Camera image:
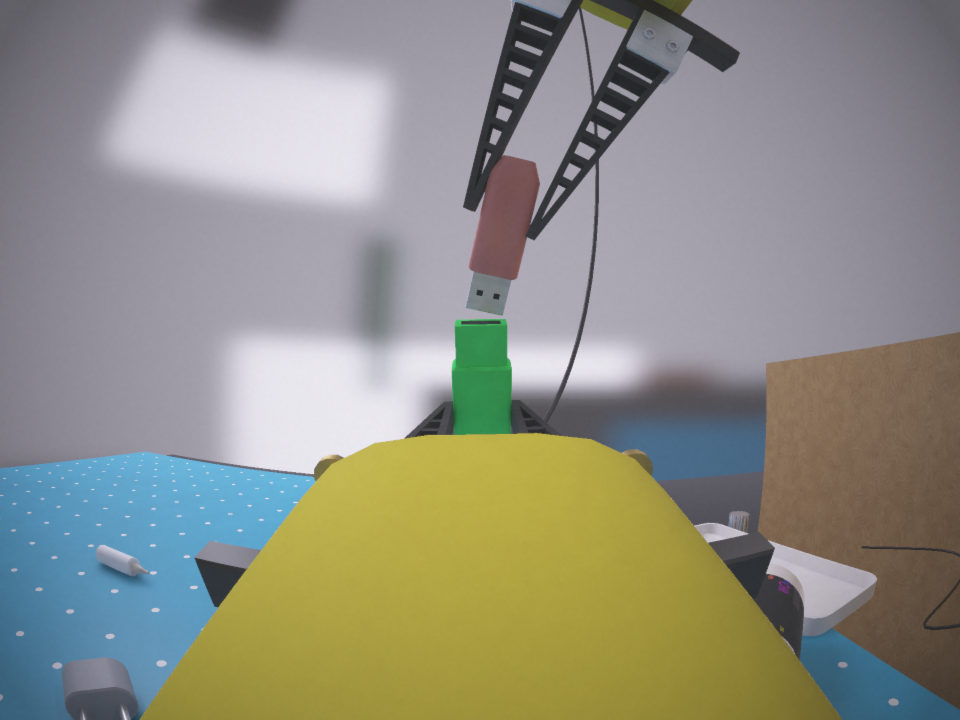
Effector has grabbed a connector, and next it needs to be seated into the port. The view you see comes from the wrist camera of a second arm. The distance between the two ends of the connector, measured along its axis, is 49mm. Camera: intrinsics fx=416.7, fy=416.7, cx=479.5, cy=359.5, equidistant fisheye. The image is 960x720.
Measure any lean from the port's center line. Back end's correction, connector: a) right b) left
b
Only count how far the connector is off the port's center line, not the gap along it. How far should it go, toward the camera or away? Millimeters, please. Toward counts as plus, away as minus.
+3.9 mm
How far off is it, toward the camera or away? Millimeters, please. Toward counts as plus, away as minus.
-3.9 mm
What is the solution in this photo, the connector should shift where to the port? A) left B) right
A
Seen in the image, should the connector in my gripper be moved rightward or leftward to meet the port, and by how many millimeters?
Leftward, 1.1 mm
